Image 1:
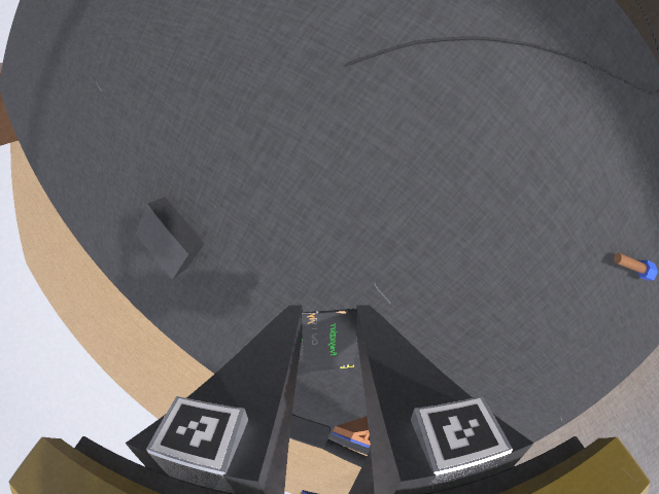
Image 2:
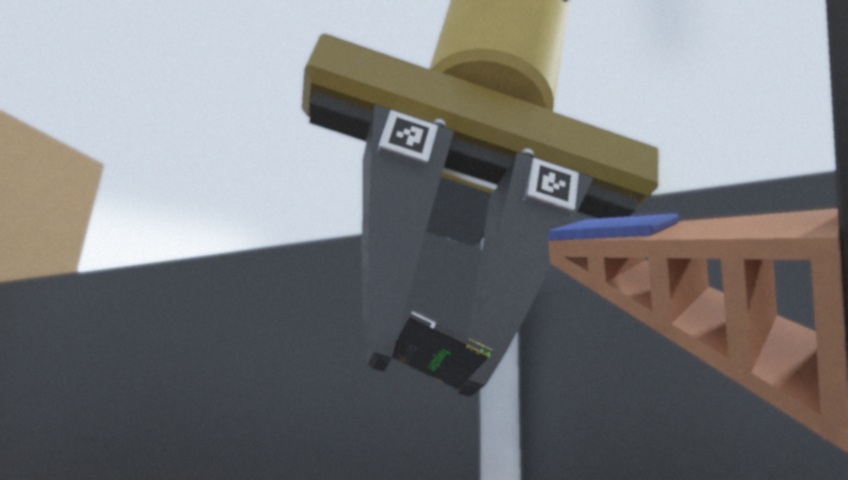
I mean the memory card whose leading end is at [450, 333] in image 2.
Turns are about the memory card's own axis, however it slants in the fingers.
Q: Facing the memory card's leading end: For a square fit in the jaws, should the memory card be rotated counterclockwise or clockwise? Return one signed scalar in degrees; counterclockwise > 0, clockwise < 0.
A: 10
